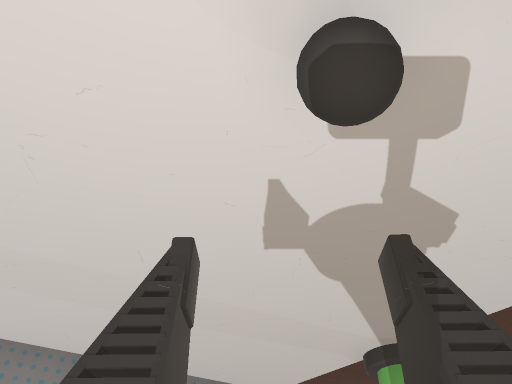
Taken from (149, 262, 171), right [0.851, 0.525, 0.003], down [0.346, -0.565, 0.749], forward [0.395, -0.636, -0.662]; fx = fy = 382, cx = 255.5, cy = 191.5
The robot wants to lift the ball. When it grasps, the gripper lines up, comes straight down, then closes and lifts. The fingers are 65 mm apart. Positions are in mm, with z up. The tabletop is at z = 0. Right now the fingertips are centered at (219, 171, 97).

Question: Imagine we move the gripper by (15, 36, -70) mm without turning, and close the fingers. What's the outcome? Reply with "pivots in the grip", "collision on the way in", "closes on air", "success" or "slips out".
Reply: success

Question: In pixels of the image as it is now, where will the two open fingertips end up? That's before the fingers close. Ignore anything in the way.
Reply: (280, 81) and (432, 78)
